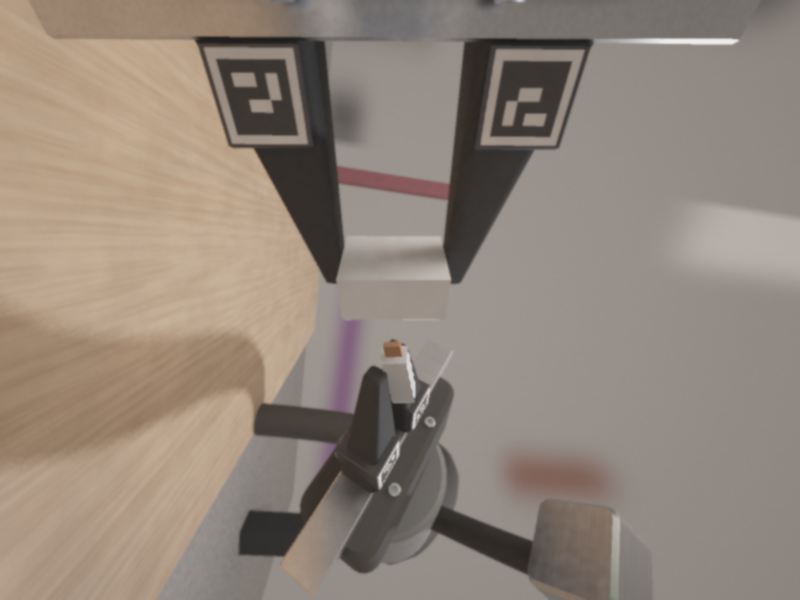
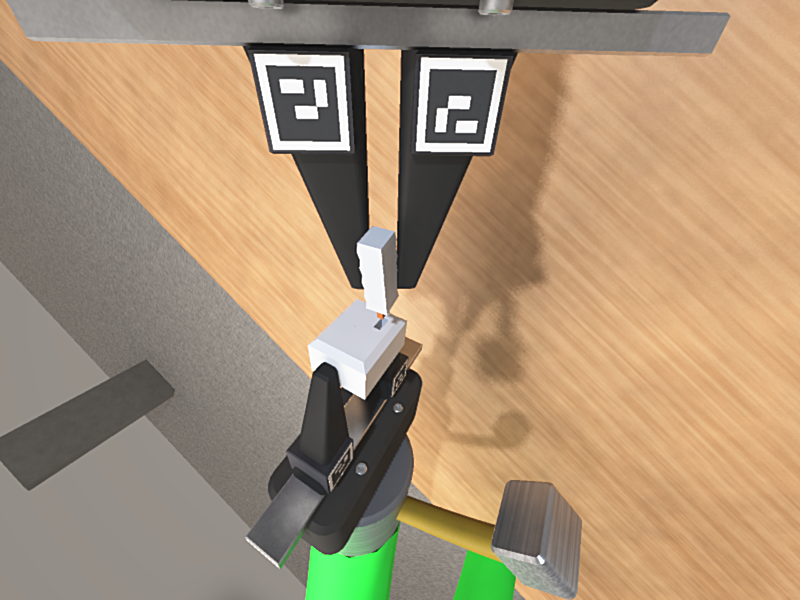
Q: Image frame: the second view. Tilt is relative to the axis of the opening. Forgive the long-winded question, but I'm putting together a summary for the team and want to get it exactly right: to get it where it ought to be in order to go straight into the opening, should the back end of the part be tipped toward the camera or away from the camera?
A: Away

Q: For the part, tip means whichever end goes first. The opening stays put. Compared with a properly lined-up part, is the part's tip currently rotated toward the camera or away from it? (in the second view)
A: The tip is rotated 7.2° away from the camera.

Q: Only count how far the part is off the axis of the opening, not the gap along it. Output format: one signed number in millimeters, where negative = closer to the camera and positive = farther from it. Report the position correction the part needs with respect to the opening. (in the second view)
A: 6.4

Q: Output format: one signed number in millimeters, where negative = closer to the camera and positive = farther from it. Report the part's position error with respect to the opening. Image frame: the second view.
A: -6.4

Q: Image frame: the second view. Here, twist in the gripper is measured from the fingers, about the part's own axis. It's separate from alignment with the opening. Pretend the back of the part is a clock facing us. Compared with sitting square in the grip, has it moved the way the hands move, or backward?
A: It has moved the way the hands move, 27.0°.

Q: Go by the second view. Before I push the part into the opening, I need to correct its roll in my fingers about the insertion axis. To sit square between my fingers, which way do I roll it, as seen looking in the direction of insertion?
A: Counterclockwise

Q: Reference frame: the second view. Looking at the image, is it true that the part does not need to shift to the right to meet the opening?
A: Yes

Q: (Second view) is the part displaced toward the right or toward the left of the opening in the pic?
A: toward the right

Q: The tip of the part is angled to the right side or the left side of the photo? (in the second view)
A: It is angled to the right side.

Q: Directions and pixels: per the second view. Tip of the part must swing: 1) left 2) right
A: 1
